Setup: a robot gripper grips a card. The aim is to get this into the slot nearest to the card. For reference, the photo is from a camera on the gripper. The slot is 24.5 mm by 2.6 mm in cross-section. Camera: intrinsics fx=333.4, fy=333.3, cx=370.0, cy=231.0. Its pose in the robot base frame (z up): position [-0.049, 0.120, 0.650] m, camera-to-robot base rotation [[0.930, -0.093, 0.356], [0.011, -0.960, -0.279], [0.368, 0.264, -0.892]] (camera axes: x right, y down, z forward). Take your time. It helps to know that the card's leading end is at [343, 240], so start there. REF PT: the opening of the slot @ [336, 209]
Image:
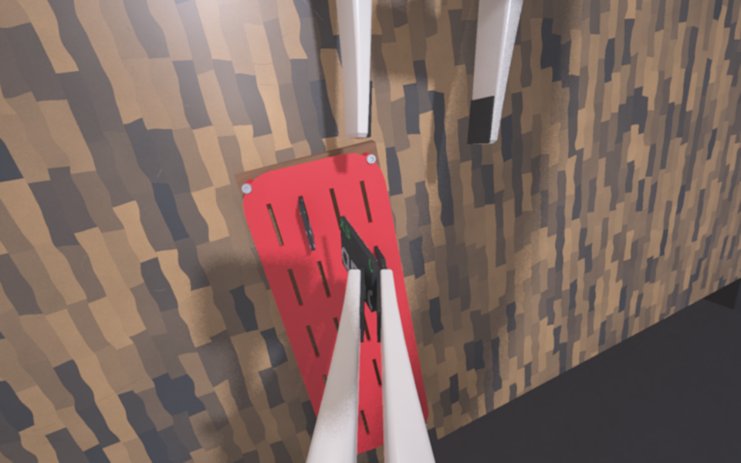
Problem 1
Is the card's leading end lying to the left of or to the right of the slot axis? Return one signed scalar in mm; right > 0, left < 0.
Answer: -2.3
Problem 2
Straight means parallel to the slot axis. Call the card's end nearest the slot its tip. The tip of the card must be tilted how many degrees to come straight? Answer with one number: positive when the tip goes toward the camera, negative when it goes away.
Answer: -17°
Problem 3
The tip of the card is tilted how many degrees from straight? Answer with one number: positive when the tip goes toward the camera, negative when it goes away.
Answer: +17°
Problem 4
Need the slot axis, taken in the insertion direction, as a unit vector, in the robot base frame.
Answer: [0.17, 0.04, -0.98]
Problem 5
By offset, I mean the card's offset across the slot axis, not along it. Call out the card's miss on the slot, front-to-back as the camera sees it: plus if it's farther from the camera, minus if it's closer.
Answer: +1.0 mm
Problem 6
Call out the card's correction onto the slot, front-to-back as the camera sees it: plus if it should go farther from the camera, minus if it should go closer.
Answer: -1.0 mm
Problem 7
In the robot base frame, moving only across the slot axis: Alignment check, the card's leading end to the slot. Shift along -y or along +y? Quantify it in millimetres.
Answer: +y, 1.8 mm
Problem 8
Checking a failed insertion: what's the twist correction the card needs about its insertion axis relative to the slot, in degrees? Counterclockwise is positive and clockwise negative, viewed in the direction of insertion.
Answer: 7°
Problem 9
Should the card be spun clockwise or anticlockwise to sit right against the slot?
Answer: anticlockwise
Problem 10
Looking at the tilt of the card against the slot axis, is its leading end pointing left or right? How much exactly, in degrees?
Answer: left, 8°
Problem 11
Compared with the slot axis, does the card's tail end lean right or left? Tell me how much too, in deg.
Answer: right, 8°
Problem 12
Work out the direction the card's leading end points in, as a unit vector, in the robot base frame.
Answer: [-0.06, 0.27, -0.96]
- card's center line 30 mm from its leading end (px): [372, 284]
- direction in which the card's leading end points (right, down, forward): [-0.41, -0.51, 0.76]
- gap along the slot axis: 43.1 mm
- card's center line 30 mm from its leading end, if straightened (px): [353, 269]
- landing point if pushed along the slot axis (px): [333, 213]
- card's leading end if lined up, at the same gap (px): [347, 235]
